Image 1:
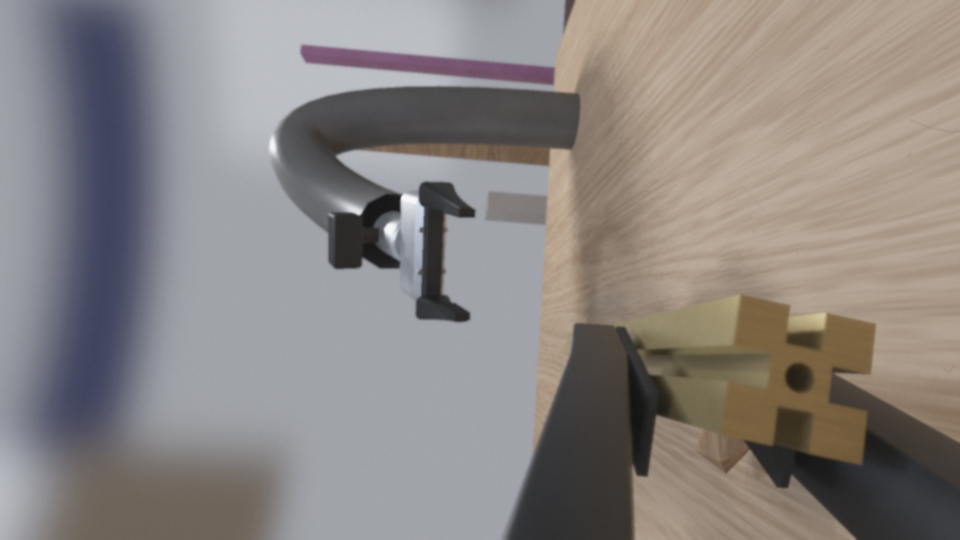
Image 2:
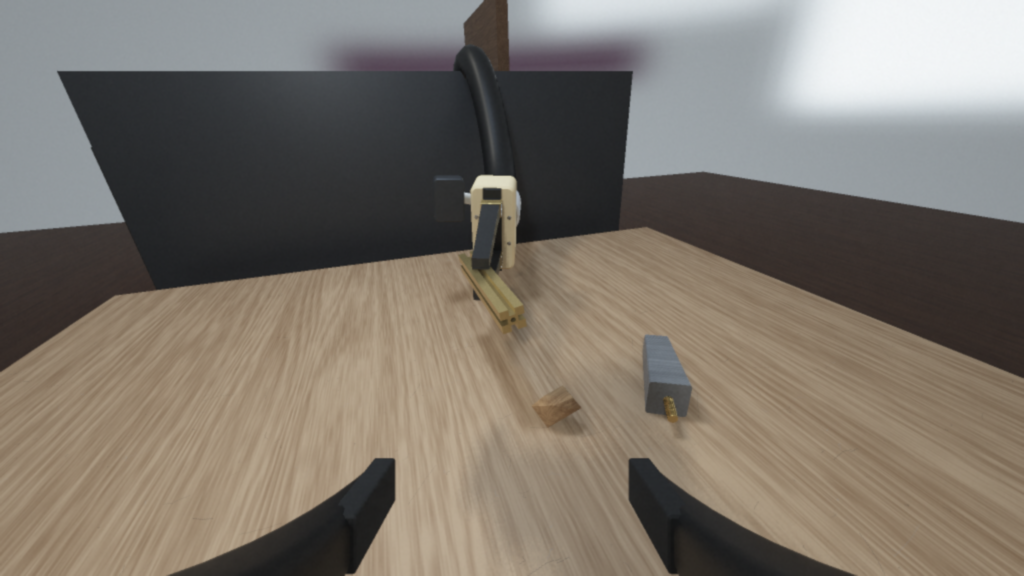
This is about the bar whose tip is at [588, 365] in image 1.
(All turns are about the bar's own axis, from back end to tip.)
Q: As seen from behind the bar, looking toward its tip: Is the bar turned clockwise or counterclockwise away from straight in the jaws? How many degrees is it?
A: 8 degrees clockwise
